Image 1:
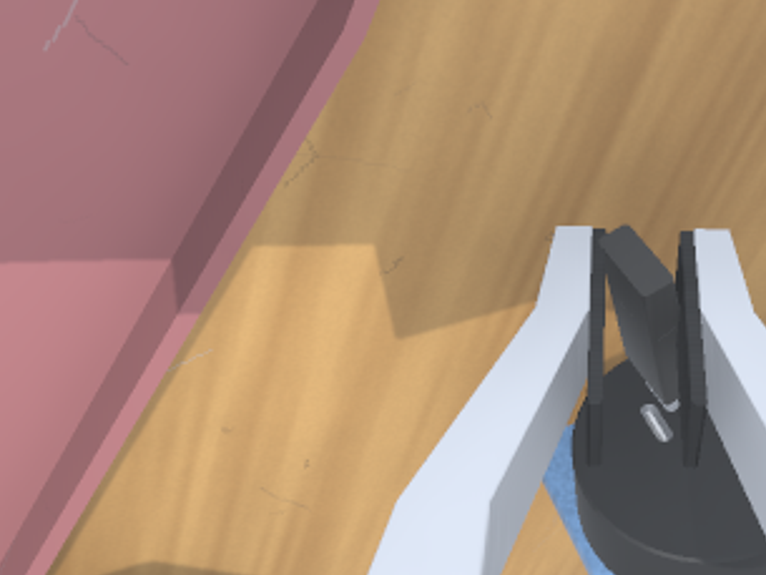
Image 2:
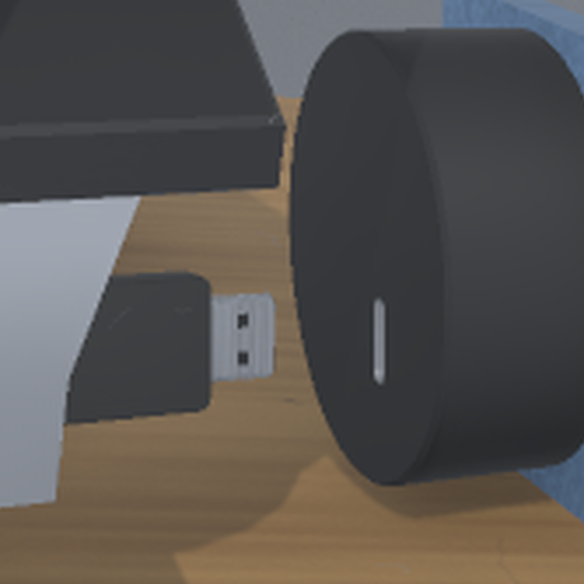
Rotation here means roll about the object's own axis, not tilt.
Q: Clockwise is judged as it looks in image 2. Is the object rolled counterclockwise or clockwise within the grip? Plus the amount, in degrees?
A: Counterclockwise, 32°
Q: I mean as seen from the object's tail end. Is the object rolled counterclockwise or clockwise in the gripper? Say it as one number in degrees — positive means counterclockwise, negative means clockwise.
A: 32
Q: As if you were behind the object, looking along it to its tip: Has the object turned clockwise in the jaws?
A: No
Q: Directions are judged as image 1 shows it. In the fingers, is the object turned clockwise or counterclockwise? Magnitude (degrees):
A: Counterclockwise, 32°
